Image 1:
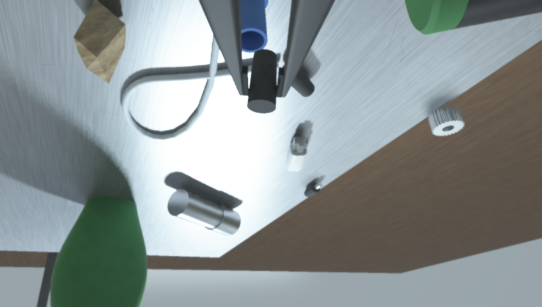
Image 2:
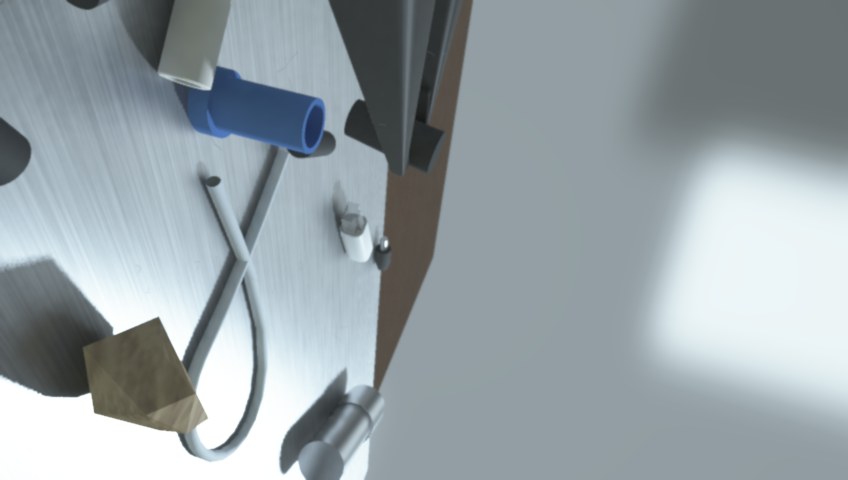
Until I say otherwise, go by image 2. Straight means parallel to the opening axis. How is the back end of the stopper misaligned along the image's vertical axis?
Tilted down
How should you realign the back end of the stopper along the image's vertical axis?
Tilt it up
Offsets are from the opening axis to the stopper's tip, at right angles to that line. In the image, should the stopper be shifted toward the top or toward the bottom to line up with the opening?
Toward the bottom
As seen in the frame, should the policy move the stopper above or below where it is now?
Below
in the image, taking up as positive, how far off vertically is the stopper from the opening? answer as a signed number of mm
+5.0 mm
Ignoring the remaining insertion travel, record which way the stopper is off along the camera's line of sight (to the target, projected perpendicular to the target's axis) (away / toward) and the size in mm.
Away, 3.7 mm
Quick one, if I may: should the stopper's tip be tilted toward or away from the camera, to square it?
Away
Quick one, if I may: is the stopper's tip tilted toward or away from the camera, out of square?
Toward
